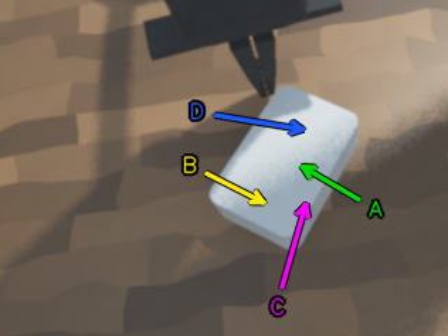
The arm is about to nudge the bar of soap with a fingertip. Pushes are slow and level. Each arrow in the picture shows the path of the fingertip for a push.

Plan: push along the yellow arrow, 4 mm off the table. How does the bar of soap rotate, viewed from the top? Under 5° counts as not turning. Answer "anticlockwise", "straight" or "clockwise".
anticlockwise
